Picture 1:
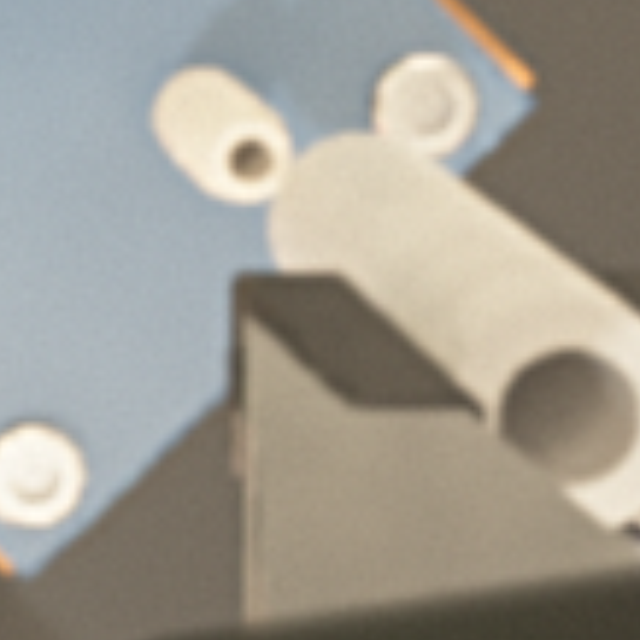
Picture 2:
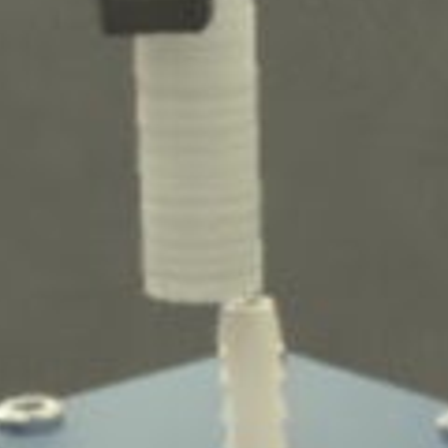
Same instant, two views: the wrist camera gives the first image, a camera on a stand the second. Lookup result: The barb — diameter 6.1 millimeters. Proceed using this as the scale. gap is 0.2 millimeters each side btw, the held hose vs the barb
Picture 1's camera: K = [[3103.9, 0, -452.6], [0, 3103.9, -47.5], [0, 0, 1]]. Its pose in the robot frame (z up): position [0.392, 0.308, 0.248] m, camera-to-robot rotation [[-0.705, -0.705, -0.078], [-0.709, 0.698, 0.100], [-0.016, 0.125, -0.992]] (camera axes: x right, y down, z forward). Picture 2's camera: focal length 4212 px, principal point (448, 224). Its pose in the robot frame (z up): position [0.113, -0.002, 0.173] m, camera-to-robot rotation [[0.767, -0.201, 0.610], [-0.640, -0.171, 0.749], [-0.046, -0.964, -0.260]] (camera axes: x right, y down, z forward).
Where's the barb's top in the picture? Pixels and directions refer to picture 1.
(251, 160)
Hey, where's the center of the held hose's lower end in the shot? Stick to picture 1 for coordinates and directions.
(360, 222)
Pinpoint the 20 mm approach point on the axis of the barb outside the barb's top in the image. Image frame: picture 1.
(328, 231)
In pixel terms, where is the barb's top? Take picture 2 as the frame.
(247, 303)
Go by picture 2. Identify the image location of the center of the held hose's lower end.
(203, 290)
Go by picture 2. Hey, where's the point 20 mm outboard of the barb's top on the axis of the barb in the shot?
(234, 97)
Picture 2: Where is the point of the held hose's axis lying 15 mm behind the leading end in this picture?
(198, 132)
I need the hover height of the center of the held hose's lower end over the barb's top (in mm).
3.1
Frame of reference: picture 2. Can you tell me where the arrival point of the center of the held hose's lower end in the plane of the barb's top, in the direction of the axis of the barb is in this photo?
(205, 322)
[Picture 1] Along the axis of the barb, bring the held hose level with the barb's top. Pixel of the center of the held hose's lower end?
(348, 211)
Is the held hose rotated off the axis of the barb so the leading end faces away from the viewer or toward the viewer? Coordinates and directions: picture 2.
Toward
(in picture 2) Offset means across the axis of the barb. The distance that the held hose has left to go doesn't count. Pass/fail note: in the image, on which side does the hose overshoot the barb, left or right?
Left
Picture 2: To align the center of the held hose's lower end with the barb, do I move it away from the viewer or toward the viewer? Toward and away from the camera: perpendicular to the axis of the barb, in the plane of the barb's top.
Away
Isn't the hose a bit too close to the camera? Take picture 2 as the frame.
Yes
